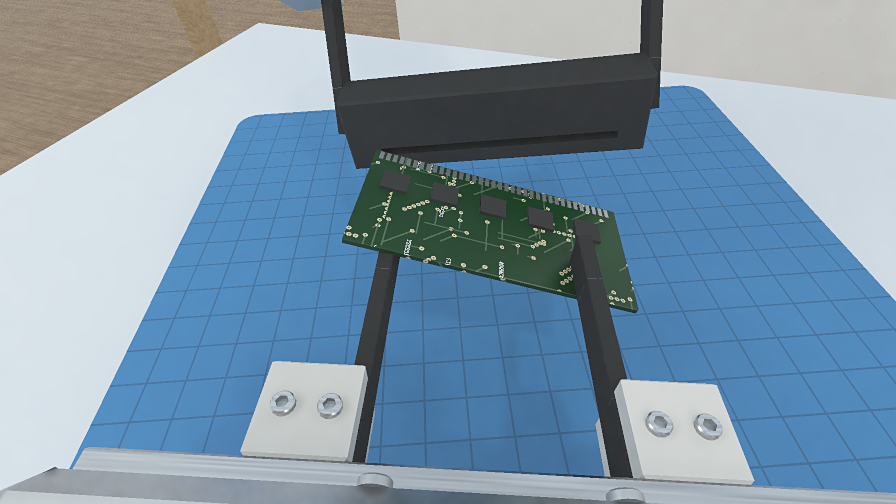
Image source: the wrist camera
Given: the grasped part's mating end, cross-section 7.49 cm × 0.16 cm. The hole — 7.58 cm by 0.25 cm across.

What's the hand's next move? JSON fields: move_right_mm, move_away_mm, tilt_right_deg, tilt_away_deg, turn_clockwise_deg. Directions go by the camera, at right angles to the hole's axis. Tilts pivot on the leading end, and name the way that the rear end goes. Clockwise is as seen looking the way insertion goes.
{"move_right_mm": -0.1, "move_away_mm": -3.8, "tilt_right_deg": 2, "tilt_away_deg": 1, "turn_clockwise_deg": -21}

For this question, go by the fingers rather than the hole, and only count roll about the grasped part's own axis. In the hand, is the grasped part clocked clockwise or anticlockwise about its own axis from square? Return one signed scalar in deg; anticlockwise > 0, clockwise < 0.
-12.8
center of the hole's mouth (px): (496, 143)
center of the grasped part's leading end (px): (497, 183)
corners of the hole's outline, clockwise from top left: (383, 148), (616, 130), (614, 137), (385, 155)
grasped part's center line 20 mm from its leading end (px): (496, 226)
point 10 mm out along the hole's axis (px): (496, 160)
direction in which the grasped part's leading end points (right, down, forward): [0.10, -0.69, 0.72]

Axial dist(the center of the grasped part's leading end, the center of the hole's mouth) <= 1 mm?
no
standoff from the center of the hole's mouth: 16.4 mm
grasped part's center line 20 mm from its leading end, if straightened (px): (498, 227)
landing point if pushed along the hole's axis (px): (496, 153)
